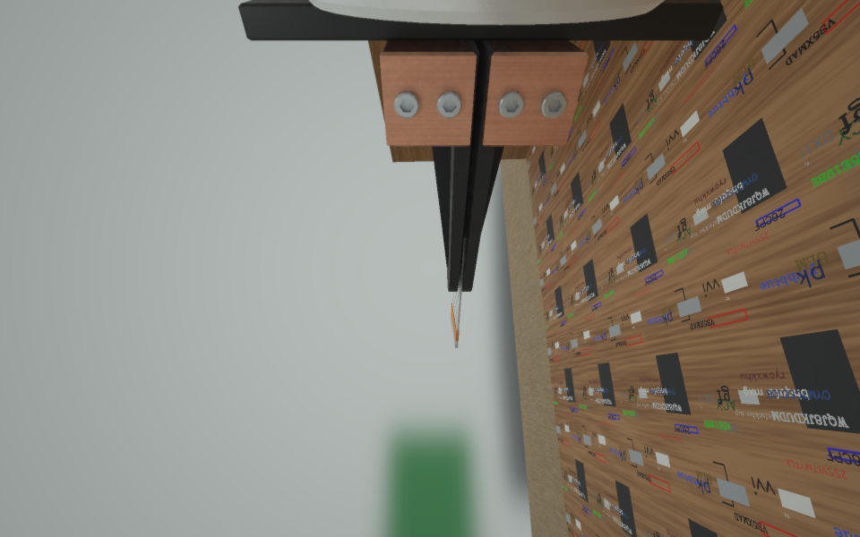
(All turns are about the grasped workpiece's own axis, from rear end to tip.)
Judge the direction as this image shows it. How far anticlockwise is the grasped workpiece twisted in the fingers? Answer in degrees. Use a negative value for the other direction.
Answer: 4
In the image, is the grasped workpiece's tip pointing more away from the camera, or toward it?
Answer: away
